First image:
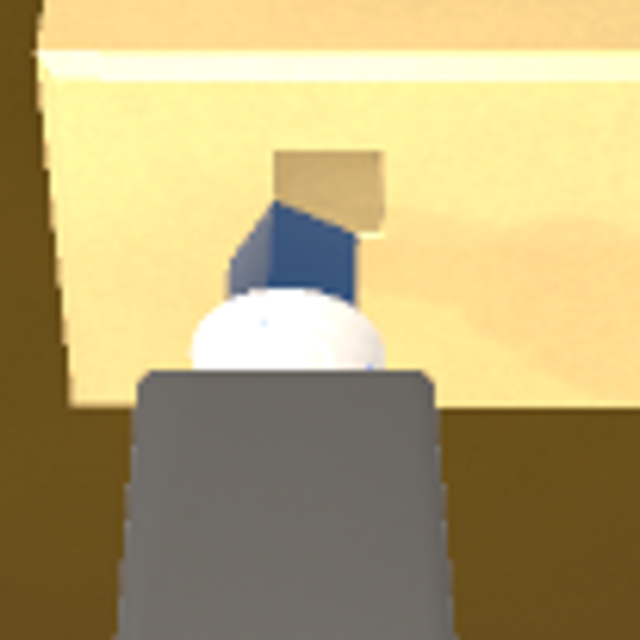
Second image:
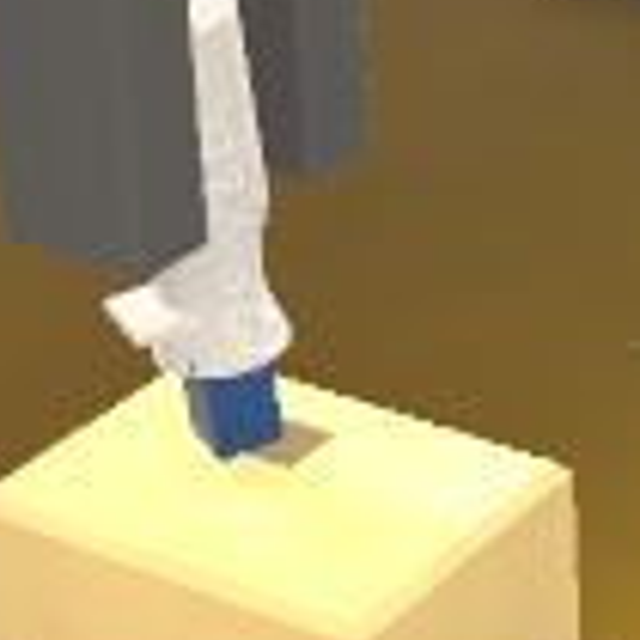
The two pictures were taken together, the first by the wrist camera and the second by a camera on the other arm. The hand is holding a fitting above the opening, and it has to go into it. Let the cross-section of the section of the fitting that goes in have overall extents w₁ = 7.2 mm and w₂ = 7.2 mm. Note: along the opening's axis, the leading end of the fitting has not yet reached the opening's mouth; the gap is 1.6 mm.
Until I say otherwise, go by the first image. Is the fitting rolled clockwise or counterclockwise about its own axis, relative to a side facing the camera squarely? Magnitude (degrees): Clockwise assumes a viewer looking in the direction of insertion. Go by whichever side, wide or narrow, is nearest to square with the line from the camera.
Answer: clockwise, 26 degrees
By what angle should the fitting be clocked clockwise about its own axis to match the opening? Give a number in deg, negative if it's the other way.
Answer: -28
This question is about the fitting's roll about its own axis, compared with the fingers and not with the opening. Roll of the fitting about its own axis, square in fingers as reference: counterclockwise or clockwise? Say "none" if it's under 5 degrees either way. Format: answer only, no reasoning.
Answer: clockwise
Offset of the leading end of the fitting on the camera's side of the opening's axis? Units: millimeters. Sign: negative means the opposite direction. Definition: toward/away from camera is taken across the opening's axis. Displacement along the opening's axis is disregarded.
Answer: -4
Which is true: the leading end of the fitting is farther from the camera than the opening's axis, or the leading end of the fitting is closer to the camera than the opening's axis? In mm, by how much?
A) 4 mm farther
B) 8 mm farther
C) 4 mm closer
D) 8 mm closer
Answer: A
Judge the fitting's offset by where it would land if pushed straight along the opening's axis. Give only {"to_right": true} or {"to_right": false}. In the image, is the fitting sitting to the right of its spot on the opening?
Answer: {"to_right": false}
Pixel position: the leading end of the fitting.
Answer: (293, 245)
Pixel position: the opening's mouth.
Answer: (329, 193)
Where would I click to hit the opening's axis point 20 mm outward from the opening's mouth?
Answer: (331, 388)
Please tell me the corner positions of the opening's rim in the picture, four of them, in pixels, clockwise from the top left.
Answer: (277, 151), (383, 152), (380, 233), (277, 233)
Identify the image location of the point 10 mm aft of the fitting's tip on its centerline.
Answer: (288, 345)
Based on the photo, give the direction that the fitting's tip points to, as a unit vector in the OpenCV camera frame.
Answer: [0.04, -0.72, 0.69]
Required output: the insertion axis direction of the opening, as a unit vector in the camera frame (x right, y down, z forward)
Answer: [0.01, -0.68, 0.73]
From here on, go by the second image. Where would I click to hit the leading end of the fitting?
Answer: (238, 436)
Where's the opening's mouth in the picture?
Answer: (283, 440)
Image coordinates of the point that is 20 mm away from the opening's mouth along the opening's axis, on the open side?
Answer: (265, 265)
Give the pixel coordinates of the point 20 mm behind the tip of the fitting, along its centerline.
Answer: (206, 263)
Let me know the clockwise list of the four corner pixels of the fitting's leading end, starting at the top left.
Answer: (192, 432), (256, 409), (285, 439), (219, 463)
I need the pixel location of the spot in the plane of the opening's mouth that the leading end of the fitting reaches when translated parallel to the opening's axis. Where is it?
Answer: (239, 449)
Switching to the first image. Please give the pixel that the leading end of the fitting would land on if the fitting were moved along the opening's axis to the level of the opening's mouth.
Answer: (293, 230)
